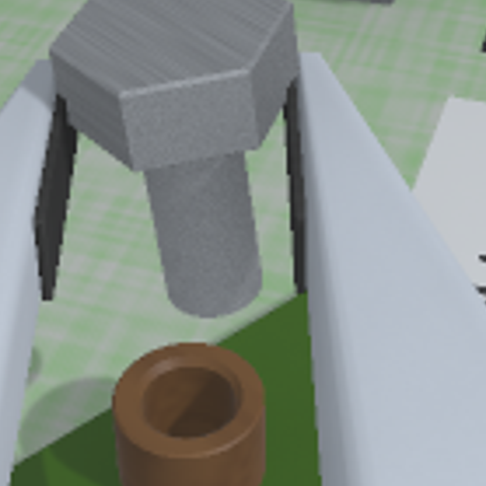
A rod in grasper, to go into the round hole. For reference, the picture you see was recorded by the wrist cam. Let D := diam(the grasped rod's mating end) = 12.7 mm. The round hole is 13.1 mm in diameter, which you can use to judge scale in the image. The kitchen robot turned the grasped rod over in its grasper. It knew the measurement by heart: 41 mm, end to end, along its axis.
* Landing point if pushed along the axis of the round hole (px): (219, 396)
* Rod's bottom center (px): (214, 283)

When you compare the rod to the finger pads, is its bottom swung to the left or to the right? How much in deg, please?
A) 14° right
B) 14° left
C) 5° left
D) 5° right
D
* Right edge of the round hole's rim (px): (235, 393)

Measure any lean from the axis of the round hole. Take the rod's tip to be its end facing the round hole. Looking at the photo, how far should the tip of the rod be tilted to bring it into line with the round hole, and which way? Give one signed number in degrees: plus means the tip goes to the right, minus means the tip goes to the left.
-5°

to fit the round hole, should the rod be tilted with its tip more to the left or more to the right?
left

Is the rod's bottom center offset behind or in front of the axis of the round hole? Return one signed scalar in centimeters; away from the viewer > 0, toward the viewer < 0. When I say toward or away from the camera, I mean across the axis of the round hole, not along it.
-0.05
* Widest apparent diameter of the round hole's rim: 94 px
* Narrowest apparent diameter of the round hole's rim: 71 px
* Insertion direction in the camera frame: [0.03, 0.84, 0.54]

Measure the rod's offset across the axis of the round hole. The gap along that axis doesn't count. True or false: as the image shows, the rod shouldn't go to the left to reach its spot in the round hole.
False

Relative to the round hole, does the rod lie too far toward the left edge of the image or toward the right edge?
It lies too far toward the right edge.
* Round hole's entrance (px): (188, 395)
